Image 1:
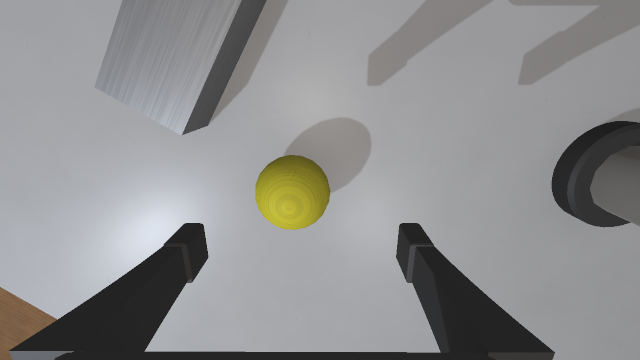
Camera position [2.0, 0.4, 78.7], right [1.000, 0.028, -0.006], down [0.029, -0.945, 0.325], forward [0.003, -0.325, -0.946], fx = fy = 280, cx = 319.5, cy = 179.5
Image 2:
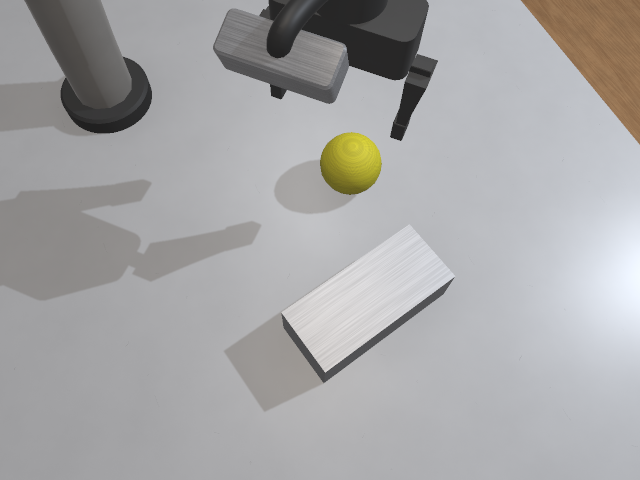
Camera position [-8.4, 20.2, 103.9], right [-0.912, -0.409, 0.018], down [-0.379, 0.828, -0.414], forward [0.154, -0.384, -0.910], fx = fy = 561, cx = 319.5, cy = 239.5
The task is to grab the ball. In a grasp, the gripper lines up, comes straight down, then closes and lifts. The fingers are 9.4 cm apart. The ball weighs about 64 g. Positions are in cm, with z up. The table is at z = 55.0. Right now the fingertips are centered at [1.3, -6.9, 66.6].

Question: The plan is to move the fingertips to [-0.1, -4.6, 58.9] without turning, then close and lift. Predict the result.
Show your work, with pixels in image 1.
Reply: Open fingertips: [225, 155] and [354, 155]
Their height above the table: 3.9 cm
Way in: clear.
The fingers overlap it by 0.8 cm from their tips.
They meet a corner or a slope.
That's too steep for friction to hold.
Answer: It slips out as the fingers close.

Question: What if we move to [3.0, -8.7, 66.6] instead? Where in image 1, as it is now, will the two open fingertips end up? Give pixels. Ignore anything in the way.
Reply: [243, 272] and [426, 272]

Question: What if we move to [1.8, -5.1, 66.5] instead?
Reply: [215, 206] and [412, 206]
